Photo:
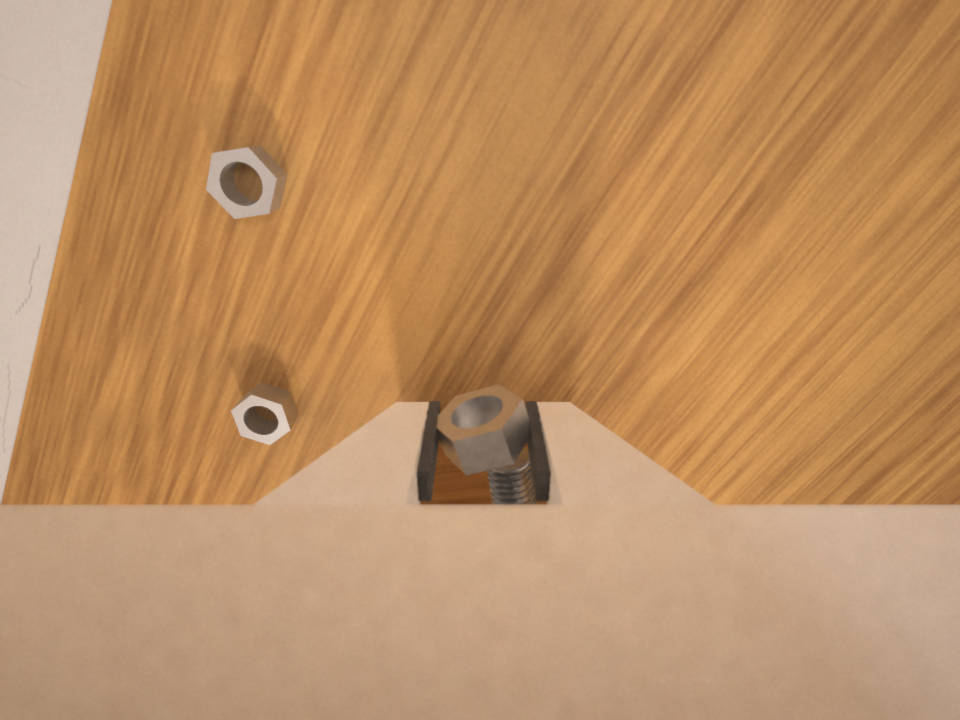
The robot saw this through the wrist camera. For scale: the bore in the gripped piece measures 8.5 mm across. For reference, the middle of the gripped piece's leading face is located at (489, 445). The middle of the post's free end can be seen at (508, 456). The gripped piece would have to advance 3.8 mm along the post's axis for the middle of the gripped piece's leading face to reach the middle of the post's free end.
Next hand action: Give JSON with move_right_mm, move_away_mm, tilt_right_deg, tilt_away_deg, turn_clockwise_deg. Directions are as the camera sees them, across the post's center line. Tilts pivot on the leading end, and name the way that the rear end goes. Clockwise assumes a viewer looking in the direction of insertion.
{"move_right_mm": 2.8, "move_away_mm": 1.5, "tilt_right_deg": 9, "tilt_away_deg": 1, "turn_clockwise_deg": 0}
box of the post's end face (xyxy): [485, 442, 531, 470]
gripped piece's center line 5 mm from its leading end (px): (480, 420)
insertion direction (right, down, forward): [0.13, 0.89, 0.43]
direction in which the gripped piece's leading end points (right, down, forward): [0.29, 0.85, 0.44]
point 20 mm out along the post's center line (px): (493, 347)
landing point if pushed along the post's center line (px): (492, 464)
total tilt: 10°
